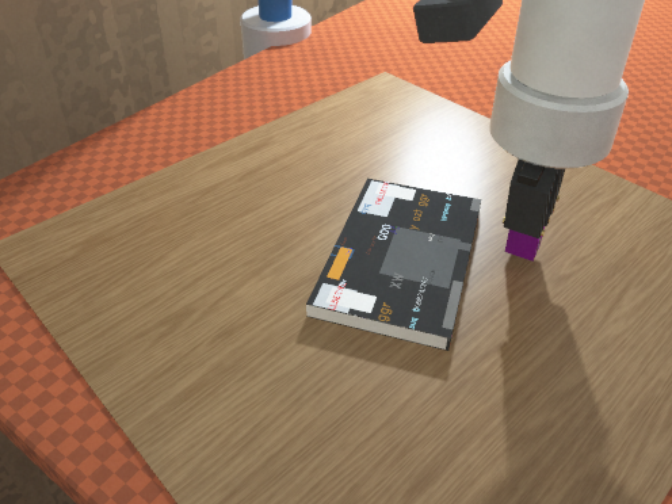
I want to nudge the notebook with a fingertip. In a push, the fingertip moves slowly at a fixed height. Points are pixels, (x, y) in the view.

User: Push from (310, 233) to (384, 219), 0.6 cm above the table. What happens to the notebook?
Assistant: It slides, and turns clockwise by about 25° (seen from above).
